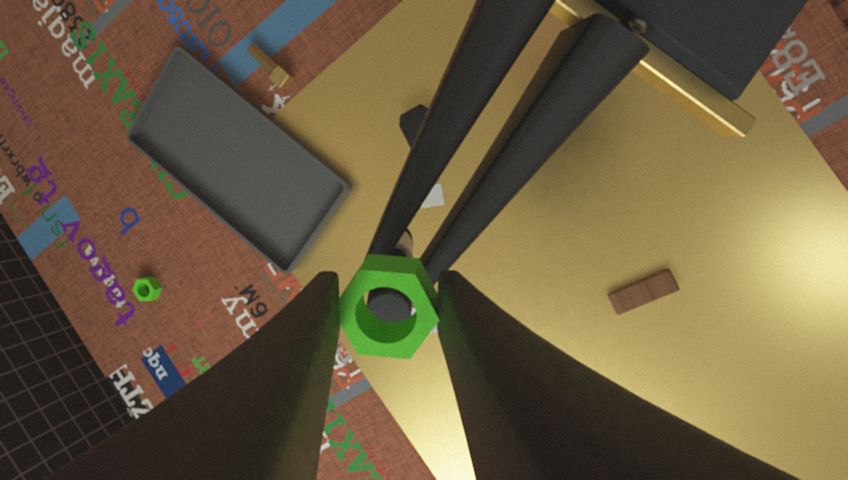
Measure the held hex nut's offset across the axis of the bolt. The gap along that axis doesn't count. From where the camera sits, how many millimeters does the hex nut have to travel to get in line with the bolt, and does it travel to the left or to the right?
0.6 mm, to the left
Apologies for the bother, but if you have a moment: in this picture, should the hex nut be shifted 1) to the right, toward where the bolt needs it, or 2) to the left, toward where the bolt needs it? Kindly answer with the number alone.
2
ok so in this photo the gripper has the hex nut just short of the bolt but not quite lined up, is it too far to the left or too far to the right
too far to the right
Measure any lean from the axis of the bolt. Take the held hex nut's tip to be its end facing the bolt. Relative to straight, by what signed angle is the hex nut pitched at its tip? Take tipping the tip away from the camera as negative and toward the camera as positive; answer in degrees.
+4°
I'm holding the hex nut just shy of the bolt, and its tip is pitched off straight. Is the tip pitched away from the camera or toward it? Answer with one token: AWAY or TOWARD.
TOWARD
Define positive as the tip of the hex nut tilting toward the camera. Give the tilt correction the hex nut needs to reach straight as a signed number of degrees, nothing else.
-4
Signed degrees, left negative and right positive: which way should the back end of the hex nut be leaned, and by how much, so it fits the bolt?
+6°
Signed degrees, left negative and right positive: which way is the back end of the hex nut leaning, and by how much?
-6°
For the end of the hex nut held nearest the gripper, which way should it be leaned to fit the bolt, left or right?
right
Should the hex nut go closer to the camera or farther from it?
Farther
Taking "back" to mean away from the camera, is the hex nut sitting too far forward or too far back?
too far forward
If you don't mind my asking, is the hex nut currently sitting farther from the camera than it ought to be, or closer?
closer
